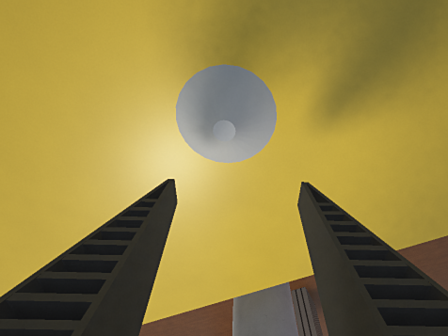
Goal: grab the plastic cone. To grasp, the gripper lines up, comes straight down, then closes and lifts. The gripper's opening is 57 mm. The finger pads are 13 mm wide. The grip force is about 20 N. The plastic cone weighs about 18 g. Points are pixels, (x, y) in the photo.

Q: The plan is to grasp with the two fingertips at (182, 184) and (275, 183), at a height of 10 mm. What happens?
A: The fingers miss it, and close on air.
